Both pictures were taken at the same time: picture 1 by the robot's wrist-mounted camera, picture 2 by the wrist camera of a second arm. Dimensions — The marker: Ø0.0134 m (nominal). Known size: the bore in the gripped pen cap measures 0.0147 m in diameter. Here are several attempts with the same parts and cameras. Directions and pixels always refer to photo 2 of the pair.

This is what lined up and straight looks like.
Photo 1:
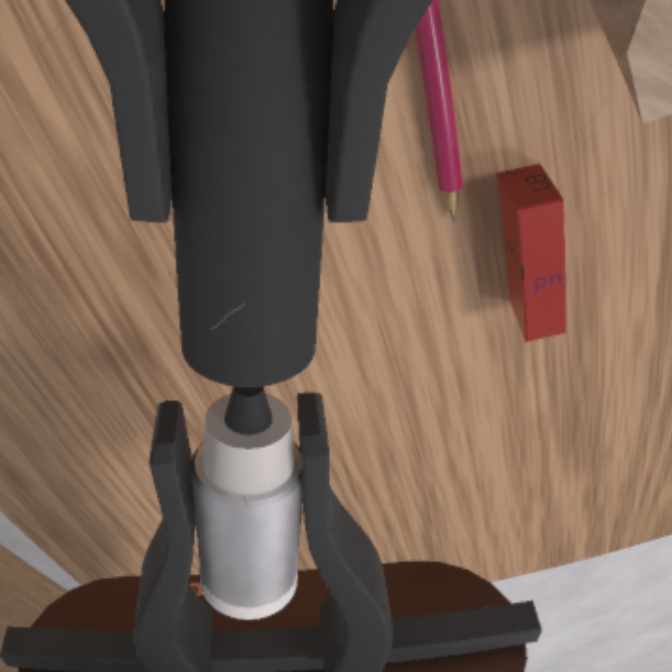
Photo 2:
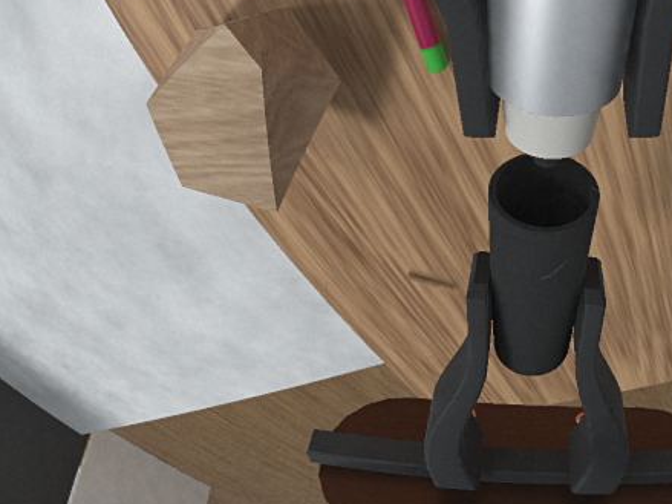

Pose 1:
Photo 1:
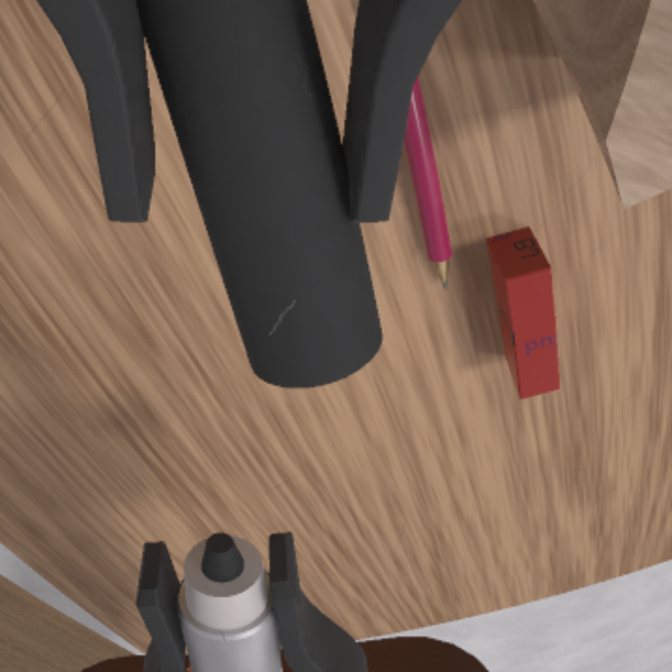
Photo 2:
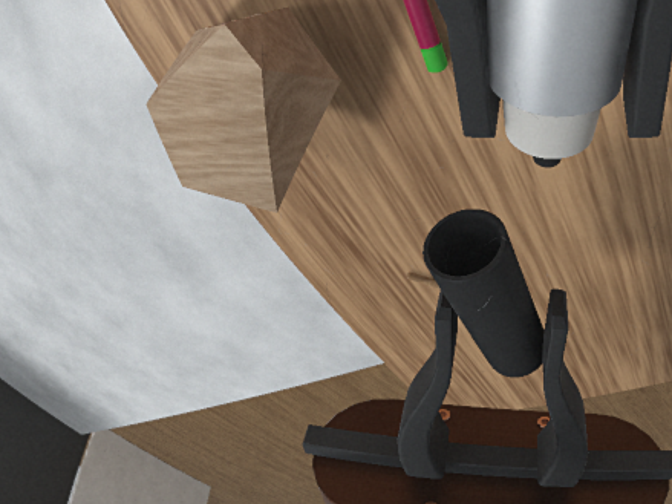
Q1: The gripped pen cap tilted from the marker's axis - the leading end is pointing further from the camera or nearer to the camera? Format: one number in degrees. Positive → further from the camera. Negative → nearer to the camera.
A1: -2
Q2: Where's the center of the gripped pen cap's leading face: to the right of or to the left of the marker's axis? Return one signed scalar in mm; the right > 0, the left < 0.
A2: -14
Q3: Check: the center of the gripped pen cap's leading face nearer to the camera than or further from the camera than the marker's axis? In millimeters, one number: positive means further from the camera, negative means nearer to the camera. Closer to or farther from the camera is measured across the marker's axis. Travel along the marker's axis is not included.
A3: +8

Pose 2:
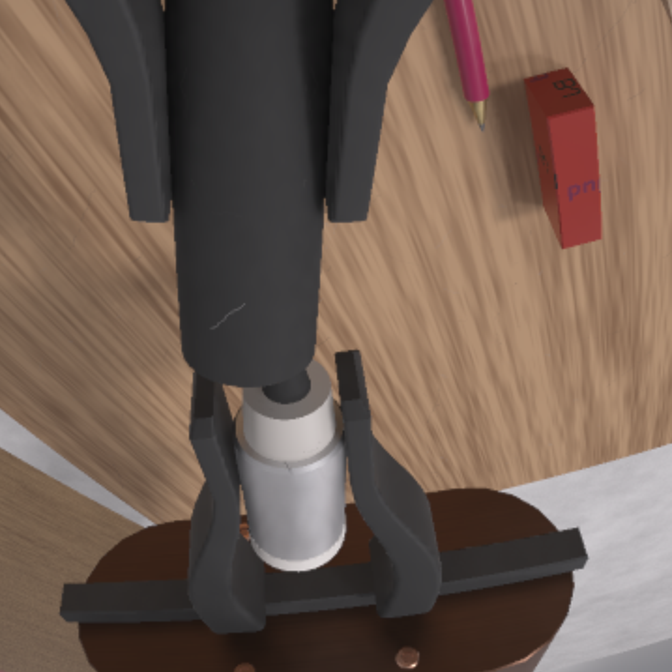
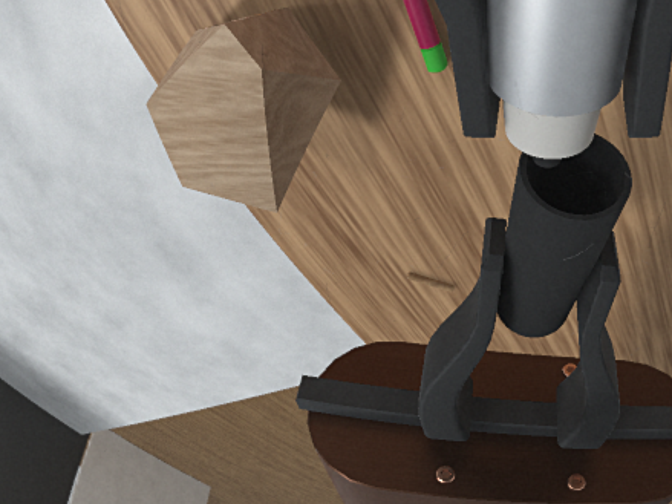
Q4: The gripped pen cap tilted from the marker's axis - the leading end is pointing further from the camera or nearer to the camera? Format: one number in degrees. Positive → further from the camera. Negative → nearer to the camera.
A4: -8
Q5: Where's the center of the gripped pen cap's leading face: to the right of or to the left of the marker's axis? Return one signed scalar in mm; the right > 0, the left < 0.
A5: +4

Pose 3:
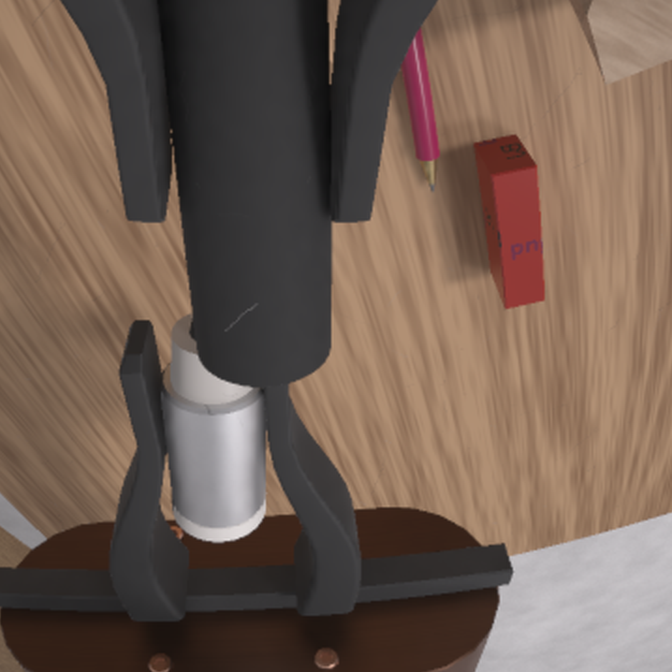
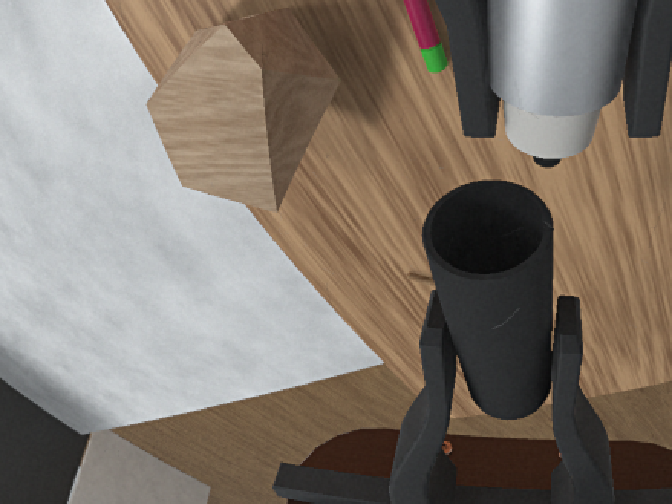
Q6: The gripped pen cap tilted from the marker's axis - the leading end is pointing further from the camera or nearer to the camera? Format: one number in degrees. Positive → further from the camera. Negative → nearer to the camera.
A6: 0
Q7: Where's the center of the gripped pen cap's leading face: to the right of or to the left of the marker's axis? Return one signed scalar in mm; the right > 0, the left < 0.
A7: -8
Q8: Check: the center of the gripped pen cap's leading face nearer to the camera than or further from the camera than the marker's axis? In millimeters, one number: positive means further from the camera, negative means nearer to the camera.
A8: -12
